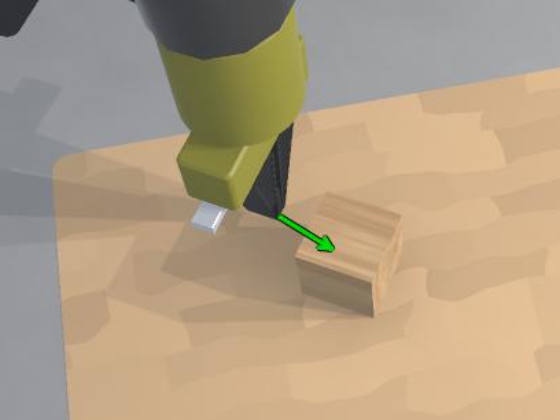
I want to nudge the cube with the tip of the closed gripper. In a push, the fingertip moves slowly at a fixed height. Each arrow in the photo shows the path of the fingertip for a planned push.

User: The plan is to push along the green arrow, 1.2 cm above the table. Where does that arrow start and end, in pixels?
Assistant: From (279, 216) to (331, 248)

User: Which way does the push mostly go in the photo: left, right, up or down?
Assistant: right

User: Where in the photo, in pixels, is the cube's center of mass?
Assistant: (350, 254)

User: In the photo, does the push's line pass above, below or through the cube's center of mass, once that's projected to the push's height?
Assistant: Through it

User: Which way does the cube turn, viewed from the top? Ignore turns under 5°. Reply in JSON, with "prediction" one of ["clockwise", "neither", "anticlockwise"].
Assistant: {"prediction": "neither"}
